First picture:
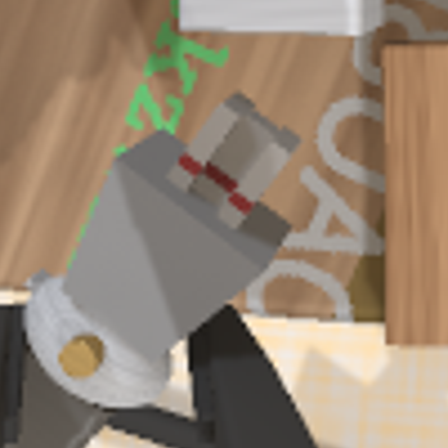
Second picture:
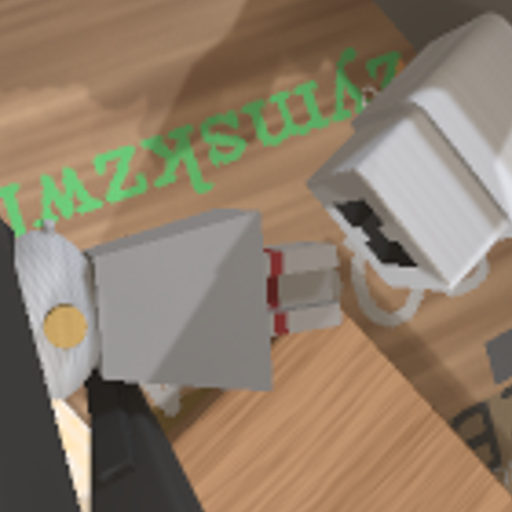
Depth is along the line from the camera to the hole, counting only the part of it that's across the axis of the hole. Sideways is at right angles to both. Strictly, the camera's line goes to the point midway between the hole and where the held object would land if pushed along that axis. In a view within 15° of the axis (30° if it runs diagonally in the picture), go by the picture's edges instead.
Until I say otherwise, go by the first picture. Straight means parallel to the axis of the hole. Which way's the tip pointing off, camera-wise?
Toward the camera.
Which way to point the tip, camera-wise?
Away from the camera.
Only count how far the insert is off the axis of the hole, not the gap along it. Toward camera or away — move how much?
5.8 mm away from the camera.
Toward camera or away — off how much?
5.8 mm toward the camera.
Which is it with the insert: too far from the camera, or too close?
Too close to the camera, 5.8 mm.
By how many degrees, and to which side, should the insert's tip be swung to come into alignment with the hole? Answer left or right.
34 degrees, left
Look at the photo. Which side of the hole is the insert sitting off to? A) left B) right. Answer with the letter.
A
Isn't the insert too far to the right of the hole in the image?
No
